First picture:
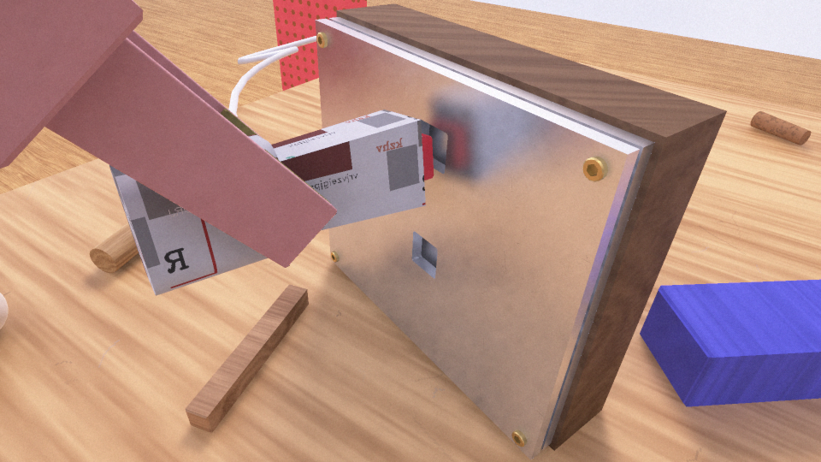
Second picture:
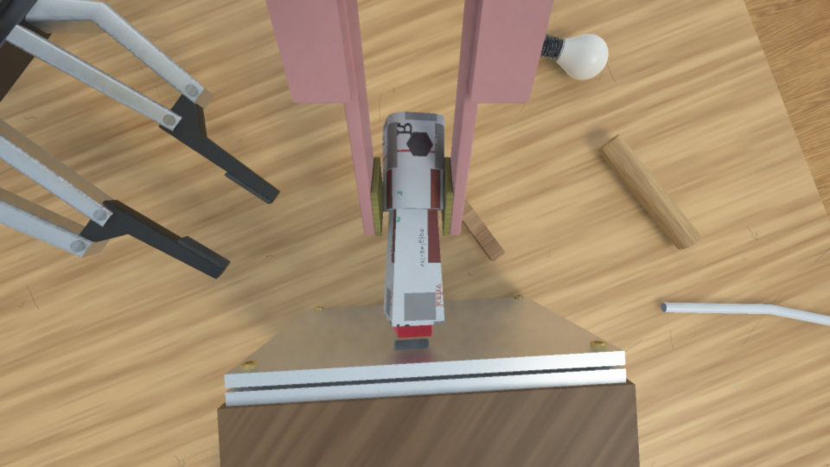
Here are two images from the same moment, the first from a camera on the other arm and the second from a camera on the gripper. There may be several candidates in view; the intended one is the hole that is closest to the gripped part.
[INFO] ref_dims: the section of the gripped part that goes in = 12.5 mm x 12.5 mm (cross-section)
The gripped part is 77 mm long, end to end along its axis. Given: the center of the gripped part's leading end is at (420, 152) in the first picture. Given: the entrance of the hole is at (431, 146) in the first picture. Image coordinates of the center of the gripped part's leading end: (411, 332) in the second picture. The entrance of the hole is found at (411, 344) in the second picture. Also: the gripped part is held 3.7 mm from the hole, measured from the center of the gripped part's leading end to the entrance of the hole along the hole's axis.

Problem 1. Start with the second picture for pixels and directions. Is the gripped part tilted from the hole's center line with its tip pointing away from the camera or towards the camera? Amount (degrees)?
0 deg

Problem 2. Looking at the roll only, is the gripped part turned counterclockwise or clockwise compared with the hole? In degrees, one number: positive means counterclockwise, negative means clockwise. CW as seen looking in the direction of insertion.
11

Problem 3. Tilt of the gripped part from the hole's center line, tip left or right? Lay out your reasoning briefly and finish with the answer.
Tip at (411, 332)
50 mm back along its center line: (411, 196)
If it were straight, that would be at (404, 196)
The difference has a component of 7.5 px right
At about 2.73 px/mm, that's 7.5 / 2.73 = 2.7 mm
Its rear end leans asin(2.7 / 50) = 3° that way, so its tip points left
Final answer: left

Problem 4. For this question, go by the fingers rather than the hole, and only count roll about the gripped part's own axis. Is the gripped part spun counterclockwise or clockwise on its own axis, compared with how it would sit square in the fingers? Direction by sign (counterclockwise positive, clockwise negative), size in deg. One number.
11

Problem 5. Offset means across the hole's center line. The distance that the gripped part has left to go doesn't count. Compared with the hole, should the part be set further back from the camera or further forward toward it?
Further forward

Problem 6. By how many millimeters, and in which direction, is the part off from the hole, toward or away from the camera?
1.1 mm away from the camera
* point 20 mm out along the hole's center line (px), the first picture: (375, 164)
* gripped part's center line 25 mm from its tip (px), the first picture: (344, 173)
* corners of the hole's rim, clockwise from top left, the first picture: (419, 118), (448, 134), (444, 174), (417, 158)
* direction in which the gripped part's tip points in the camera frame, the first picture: [0.82, -0.30, 0.48]
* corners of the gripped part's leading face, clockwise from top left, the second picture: (393, 329), (424, 328), (431, 336), (398, 338)
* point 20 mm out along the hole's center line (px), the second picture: (408, 289)
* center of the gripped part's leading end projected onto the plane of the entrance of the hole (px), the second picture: (412, 343)
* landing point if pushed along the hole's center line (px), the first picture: (430, 149)

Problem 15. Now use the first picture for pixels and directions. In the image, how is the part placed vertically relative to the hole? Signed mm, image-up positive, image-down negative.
-0.7 mm

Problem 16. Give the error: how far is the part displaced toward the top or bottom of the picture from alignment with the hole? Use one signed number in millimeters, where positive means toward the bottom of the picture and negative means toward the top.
+0.7 mm
